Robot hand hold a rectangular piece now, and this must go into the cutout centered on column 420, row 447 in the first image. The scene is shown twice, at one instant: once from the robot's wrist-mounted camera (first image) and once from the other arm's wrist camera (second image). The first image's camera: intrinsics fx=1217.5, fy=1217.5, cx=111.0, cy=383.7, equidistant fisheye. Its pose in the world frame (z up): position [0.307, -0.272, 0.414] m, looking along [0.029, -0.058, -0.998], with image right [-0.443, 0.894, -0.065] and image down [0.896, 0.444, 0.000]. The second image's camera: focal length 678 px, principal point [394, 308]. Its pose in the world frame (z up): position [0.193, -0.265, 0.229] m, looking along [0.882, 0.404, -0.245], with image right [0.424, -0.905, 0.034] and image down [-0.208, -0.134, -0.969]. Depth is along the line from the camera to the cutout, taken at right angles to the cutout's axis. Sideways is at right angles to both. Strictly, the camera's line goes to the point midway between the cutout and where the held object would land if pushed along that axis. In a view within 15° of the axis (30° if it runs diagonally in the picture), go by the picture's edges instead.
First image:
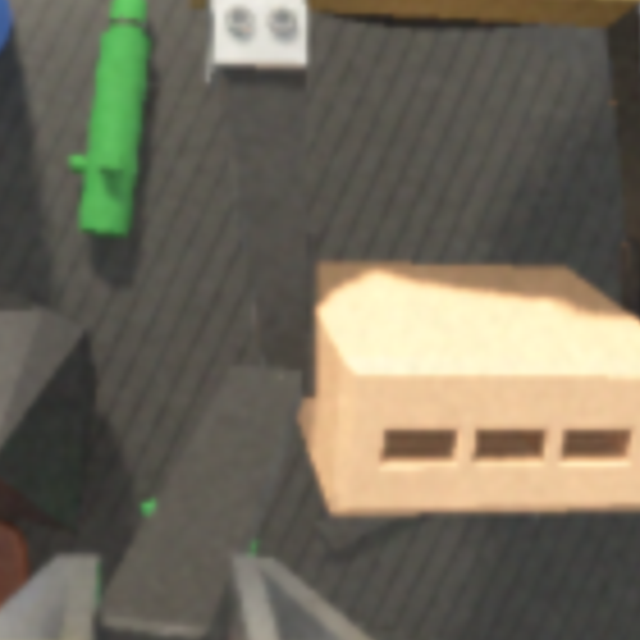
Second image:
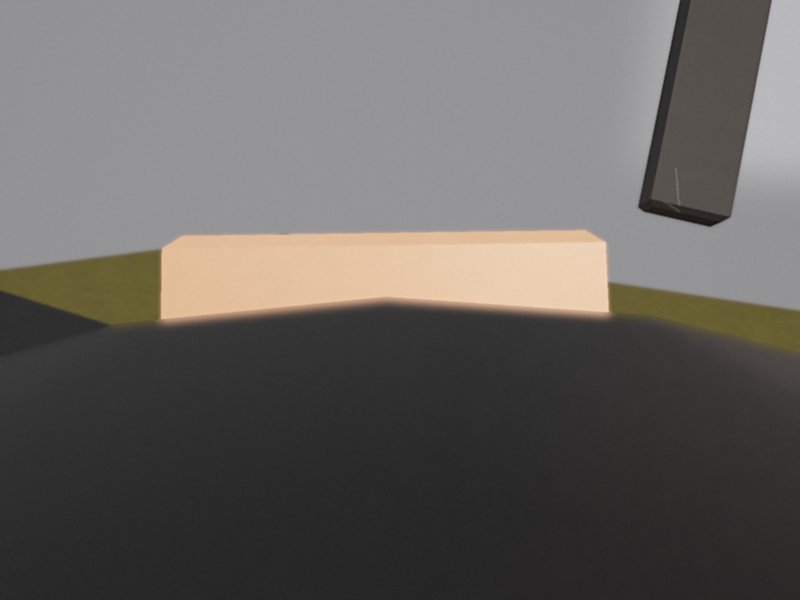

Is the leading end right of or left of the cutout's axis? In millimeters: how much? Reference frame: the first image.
Left, 18 mm
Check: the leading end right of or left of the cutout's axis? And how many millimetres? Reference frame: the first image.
Left, 18 mm
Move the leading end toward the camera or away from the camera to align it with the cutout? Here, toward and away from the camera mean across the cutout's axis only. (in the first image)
Away
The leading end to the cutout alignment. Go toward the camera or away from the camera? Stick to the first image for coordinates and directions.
Away
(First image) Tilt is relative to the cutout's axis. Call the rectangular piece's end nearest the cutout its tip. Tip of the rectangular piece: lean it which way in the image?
Left
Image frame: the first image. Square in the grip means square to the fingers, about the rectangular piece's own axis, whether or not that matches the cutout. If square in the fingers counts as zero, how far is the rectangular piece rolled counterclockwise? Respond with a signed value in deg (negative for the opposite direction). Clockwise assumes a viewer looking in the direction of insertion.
0
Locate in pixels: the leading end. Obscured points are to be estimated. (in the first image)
[268, 381]
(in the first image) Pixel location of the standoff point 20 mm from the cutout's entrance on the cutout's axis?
[448, 496]
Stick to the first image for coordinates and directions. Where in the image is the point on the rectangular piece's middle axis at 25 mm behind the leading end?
[243, 437]
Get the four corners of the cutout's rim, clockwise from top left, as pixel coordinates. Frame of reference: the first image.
[384, 430], [458, 430], [455, 464], [382, 465]
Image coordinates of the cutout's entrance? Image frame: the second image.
[489, 246]
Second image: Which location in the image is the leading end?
[682, 217]
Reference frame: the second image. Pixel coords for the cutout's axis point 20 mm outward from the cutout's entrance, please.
[486, 128]
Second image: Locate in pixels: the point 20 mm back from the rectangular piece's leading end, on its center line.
[707, 88]
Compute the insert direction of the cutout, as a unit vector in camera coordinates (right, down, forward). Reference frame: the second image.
[0.02, 1.00, -0.09]
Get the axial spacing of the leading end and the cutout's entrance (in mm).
2 mm
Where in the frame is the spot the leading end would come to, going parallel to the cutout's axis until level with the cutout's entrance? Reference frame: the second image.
[682, 229]
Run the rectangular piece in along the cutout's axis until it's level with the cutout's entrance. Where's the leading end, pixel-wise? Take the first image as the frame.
[267, 377]
